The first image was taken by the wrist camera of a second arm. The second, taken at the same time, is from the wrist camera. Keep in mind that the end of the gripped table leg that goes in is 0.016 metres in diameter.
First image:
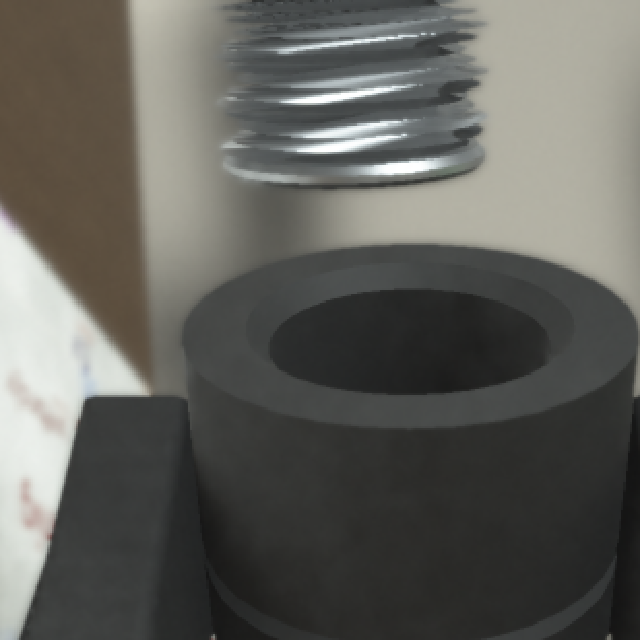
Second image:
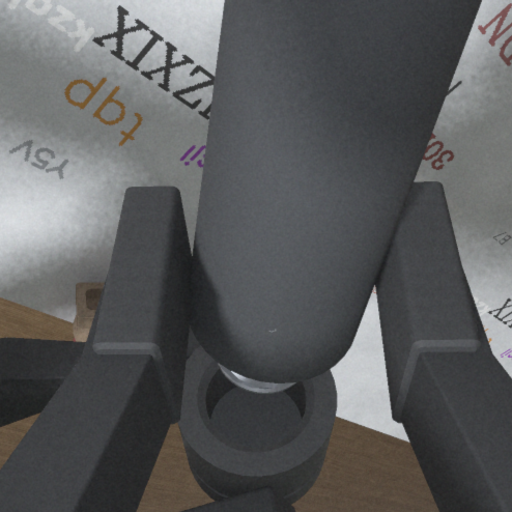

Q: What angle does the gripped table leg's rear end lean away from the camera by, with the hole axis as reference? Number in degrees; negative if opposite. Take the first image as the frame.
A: 7
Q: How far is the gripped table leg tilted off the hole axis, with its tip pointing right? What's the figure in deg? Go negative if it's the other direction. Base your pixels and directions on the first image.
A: 1
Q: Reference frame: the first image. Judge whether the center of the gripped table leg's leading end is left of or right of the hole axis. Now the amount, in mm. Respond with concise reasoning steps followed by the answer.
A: Tip at (355,167), hole at (409,321)
Gap along the axis ≈ 9.0 mm
Pushed straight in, it lands at (359,311)
Its miss has a component of 50.3 px left
Scale that way ≈ 16.1 px/mm
Offset = 50.3 / 16.1 = 3.1 mm
So: Left, 3.1 mm
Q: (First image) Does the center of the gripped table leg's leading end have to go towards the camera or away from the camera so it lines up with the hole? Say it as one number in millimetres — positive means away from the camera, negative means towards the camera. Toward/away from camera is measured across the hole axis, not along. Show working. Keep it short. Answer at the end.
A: The first image: tip at (355,167), hole at (409,321)
The second image: tip at (261,352), hole at (256,395)
Let g be the gap along the axis, d the offset away from the first image's camera, and s the offset to the right in the first image
s ≈ -3.1 mm
In the first image it looks 8.9 mm out along the axis: 0.92 g + 0.39 d + 0.01 s = 8.9
In the second image it looks 1.0 mm across the axis (right is positive): 0.98 d + 0.22 s = 1.0
Solving: g = 9.0 mm, d = 1.7 mm
So: -1.7
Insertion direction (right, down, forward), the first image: [0.01, 0.83, 0.55]
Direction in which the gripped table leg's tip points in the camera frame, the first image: [0.03, 0.90, 0.44]
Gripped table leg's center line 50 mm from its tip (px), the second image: (324,101)
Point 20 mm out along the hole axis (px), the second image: (255,337)
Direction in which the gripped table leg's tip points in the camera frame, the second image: [-0.13, 0.60, 0.79]
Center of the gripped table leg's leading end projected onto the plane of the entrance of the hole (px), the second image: (261,377)
